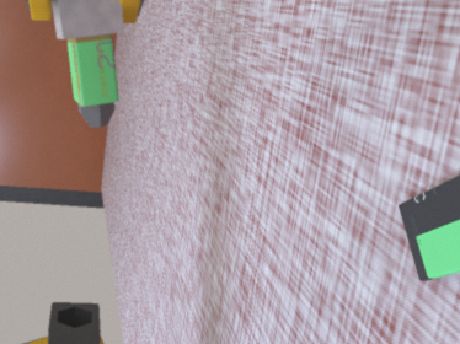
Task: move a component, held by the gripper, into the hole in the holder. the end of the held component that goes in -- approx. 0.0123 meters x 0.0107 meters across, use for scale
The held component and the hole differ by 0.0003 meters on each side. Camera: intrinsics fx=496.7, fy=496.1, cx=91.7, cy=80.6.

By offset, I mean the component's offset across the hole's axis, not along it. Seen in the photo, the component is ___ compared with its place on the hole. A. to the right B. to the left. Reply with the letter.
A
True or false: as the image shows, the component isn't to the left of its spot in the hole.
True
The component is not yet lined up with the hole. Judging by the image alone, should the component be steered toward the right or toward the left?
Toward the left
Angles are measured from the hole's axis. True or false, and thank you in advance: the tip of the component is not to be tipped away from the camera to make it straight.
True
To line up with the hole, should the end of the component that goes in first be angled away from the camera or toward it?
toward
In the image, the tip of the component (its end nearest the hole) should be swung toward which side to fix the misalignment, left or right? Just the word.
left
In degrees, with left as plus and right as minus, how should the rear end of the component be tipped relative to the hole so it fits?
-8°
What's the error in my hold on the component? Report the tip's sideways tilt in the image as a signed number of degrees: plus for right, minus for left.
8°
